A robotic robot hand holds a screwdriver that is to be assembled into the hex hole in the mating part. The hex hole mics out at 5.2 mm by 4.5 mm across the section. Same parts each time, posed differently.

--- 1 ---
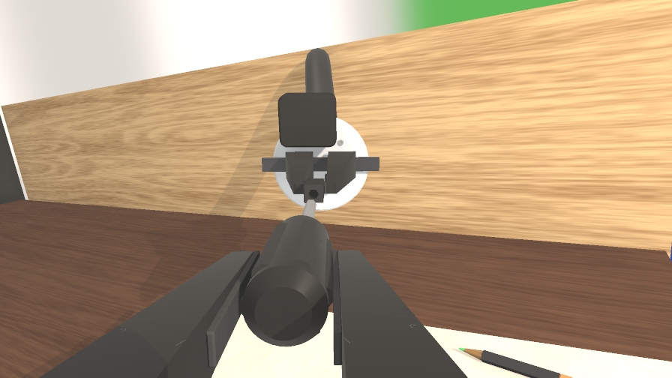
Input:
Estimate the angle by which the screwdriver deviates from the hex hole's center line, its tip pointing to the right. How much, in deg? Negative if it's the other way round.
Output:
0.0
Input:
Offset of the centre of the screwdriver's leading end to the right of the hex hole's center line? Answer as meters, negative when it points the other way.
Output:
0.0000
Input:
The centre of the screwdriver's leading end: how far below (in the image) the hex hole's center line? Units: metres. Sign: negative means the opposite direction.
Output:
0.0000
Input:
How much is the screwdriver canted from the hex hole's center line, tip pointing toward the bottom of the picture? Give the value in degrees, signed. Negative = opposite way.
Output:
0.0
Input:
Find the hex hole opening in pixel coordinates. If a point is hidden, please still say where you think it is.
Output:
(313, 194)

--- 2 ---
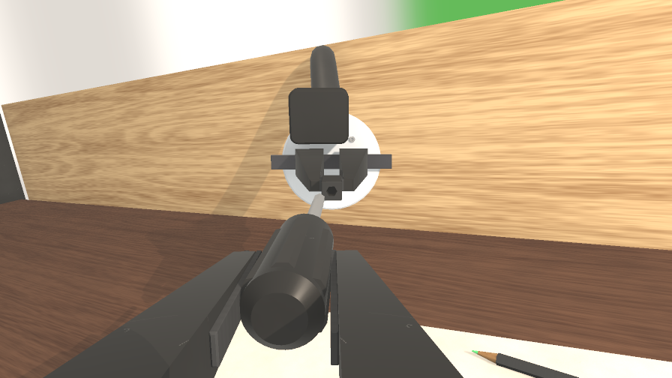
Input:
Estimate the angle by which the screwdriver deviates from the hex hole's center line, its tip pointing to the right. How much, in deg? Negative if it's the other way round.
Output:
2.6
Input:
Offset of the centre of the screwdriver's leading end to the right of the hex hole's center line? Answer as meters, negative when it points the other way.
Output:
-0.0053
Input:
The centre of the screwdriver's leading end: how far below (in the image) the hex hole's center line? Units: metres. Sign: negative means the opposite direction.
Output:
0.0005
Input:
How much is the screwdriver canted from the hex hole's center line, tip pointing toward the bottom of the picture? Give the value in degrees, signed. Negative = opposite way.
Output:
-2.1
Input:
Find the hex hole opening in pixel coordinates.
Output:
(331, 191)

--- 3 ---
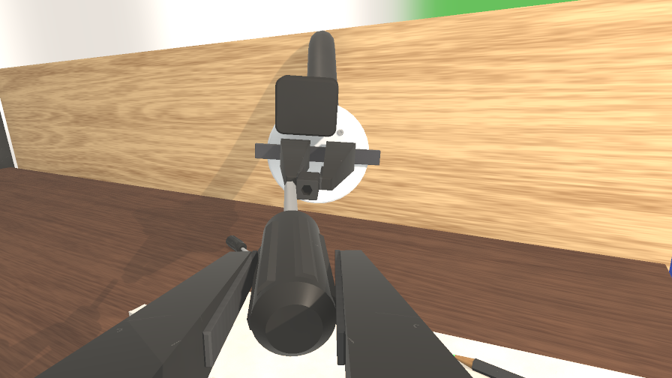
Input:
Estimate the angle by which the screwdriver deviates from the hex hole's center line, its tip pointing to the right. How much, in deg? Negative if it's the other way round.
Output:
-6.3
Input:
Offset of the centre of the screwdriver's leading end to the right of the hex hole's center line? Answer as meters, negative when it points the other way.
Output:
-0.0067
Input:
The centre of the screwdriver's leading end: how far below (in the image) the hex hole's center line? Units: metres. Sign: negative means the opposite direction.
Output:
-0.0031
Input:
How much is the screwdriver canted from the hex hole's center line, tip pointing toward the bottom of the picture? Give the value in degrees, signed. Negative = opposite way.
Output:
-4.7
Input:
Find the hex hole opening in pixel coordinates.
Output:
(306, 190)

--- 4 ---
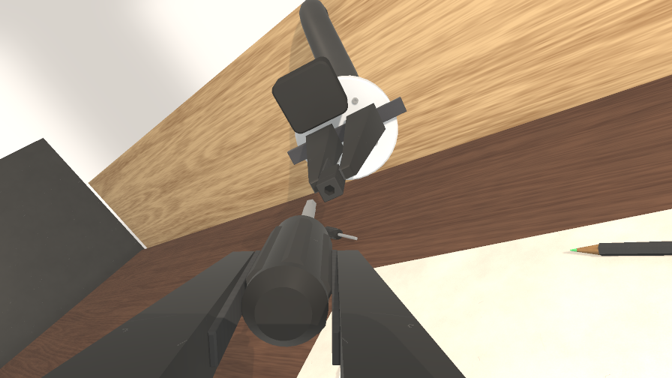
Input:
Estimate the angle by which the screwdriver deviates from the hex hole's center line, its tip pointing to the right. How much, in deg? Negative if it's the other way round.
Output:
-1.8
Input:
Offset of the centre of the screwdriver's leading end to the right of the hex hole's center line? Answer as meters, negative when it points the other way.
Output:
-0.0058
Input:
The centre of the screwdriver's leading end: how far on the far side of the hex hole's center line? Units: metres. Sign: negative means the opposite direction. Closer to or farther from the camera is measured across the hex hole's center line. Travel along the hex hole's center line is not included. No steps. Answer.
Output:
0.0057
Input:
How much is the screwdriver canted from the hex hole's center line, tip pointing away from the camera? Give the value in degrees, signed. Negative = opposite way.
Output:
10.4
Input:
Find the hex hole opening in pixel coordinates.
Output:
(329, 190)

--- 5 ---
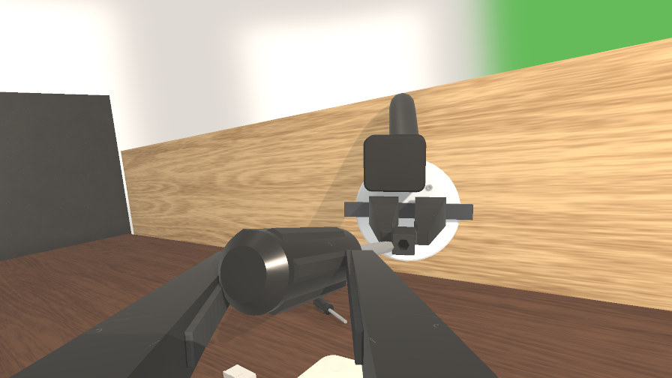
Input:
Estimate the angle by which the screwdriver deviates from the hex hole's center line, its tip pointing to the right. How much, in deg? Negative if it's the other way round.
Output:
12.8
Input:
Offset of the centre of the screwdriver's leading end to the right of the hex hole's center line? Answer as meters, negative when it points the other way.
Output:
-0.0060
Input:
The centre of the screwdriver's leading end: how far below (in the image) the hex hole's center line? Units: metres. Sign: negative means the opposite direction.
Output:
-0.0001
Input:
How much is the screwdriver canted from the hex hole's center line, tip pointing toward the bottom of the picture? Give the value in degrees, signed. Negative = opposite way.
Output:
7.4
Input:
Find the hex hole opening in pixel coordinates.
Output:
(403, 244)

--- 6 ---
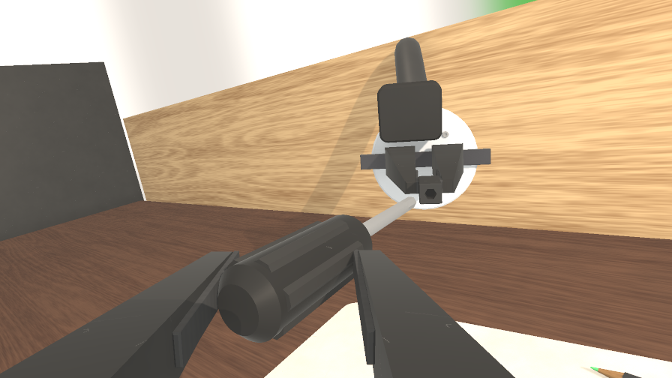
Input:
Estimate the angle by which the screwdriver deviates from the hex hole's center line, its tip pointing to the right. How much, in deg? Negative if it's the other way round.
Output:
18.9
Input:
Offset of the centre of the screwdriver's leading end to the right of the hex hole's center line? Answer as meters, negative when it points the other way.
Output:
-0.0082
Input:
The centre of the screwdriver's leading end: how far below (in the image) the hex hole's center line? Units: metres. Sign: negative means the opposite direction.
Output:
0.0012
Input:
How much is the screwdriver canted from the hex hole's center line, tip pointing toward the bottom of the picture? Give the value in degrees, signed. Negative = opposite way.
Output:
-1.5
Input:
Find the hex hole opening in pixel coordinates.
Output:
(430, 194)

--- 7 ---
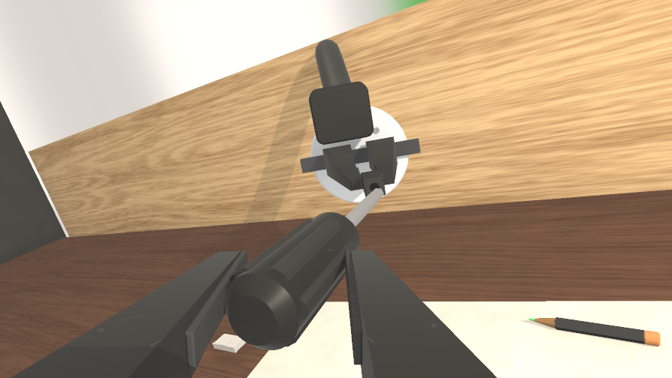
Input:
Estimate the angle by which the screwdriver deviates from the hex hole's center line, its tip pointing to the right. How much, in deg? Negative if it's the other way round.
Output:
19.1
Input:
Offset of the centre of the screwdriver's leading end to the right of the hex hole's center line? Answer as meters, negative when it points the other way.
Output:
-0.0003
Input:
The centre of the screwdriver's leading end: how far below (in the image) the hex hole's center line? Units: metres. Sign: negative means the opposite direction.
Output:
-0.0020
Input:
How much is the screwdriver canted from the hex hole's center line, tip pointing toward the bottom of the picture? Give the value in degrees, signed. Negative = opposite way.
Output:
-3.2
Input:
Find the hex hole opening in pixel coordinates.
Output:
(374, 187)

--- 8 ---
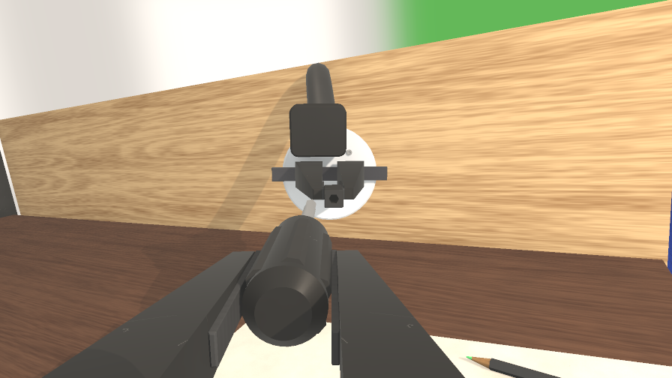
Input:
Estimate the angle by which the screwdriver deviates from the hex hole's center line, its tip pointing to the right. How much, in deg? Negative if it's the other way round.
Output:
1.1
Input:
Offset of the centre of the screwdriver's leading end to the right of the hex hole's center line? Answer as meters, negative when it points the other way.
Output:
-0.0107
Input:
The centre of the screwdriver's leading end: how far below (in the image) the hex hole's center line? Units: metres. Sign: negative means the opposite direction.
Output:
-0.0021
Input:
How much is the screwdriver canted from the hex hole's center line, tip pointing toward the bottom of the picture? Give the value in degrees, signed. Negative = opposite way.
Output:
-2.2
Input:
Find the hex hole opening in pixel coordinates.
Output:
(333, 198)
